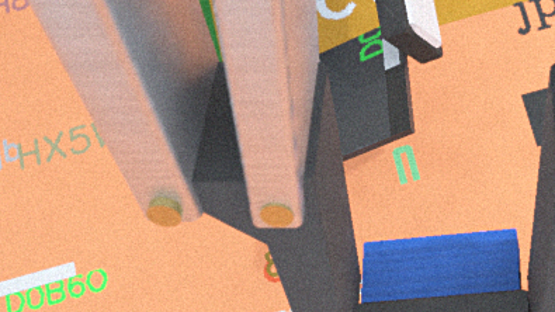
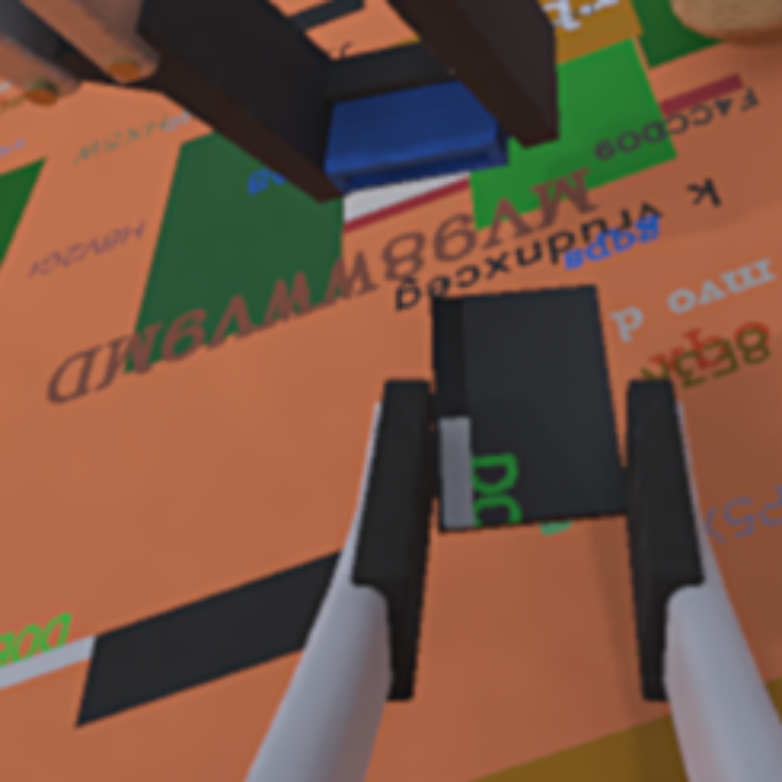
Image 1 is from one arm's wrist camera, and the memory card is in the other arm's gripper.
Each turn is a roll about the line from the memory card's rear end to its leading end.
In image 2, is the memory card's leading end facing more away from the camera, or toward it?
away
